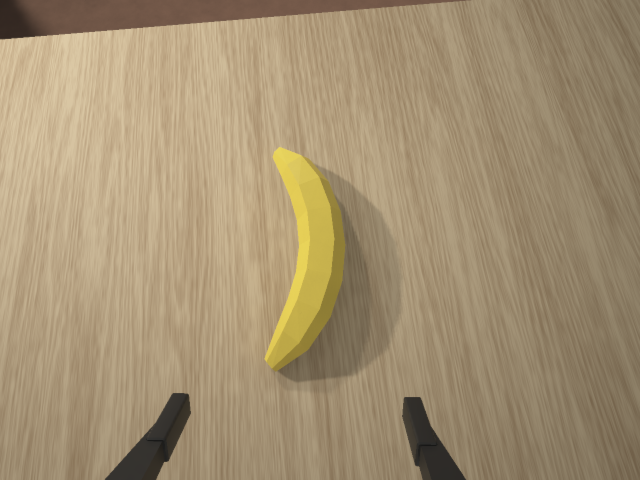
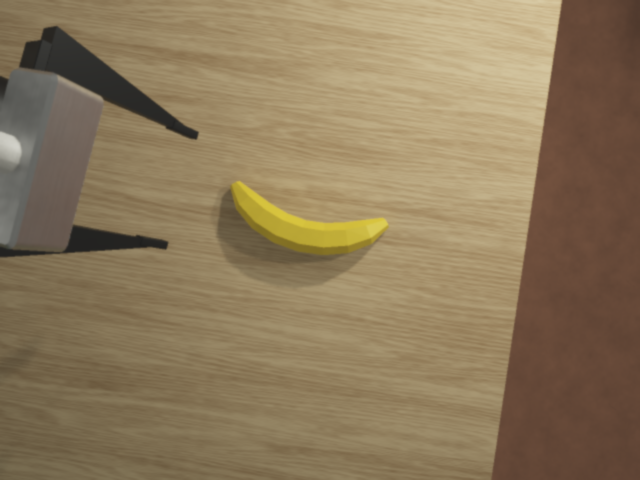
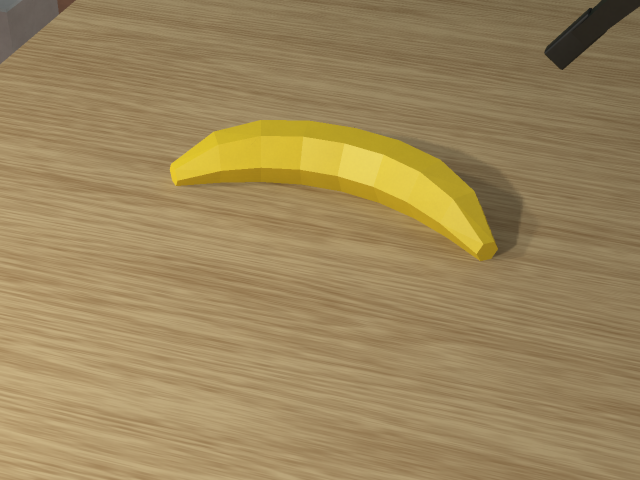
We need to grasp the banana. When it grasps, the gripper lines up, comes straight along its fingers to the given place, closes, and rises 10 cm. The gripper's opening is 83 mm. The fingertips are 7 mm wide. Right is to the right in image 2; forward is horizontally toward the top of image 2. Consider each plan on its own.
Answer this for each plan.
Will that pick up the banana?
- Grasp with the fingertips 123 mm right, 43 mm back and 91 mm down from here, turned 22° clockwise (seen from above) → No
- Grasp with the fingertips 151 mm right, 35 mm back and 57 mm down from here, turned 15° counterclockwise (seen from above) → No
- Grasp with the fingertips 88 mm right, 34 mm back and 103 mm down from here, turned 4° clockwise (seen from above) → Yes
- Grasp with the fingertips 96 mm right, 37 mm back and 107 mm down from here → Yes
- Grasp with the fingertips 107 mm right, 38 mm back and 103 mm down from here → Yes
